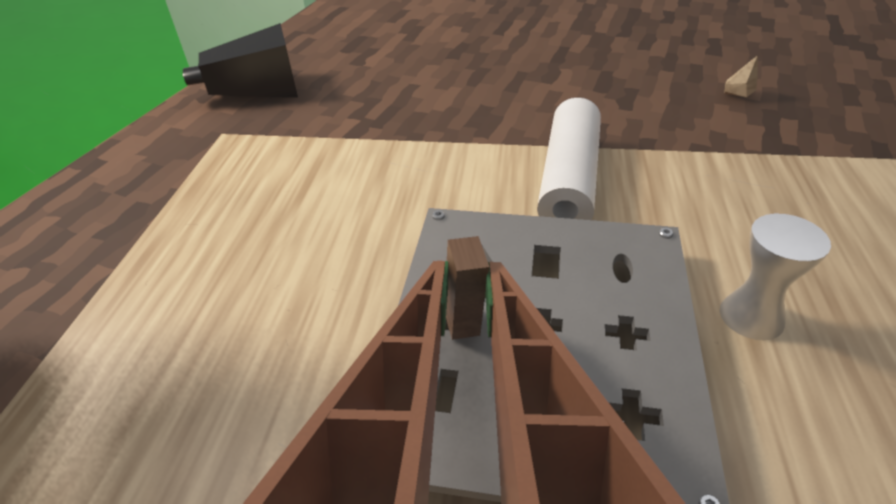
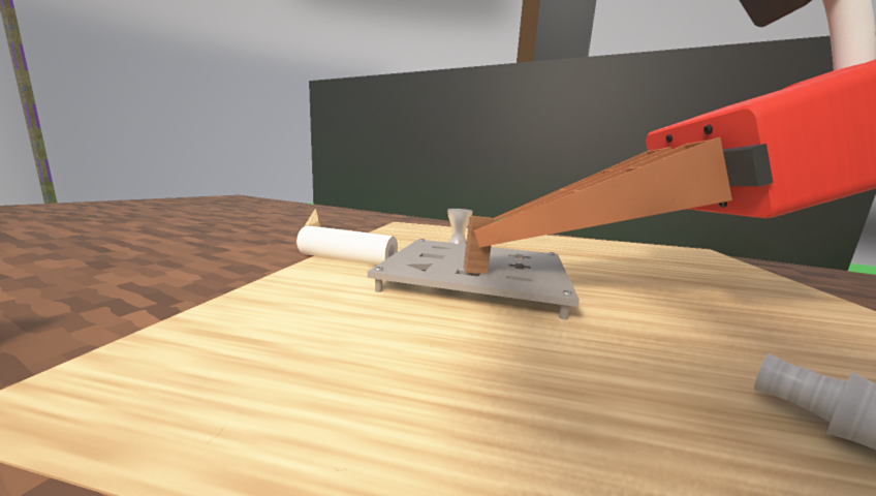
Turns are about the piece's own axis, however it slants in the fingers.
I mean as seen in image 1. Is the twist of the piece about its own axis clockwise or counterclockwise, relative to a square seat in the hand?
counterclockwise
